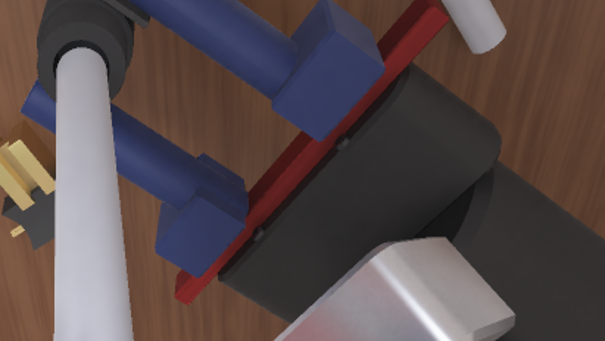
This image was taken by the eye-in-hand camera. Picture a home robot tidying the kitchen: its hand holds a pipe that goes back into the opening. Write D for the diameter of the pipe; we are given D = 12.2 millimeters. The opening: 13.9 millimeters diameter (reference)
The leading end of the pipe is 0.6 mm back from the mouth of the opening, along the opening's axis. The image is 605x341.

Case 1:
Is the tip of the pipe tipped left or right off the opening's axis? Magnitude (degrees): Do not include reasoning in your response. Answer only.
left, 5 degrees
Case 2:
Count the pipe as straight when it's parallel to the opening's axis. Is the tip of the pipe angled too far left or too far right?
Too far left
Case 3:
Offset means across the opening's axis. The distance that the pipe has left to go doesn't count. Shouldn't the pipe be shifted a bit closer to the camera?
Yes
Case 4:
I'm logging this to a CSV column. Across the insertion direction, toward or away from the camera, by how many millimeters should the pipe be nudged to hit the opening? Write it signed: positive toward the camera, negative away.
0.7
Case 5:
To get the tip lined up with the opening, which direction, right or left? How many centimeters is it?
left, 0.02 cm
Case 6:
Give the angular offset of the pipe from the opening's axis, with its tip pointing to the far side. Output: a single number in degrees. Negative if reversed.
1
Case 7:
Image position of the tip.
(81, 73)
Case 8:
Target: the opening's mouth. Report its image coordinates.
(81, 69)
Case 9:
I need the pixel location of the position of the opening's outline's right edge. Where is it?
(109, 74)
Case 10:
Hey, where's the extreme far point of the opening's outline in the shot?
(77, 96)
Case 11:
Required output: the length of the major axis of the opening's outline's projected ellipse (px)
58 px
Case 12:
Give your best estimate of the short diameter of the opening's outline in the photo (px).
56 px
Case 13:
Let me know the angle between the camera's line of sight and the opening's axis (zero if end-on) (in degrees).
23 degrees
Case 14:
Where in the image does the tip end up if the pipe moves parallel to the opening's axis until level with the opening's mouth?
(81, 72)
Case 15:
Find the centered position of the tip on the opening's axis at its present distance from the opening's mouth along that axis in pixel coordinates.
(81, 70)
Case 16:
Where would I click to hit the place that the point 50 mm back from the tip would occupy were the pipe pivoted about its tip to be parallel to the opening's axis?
(64, 181)
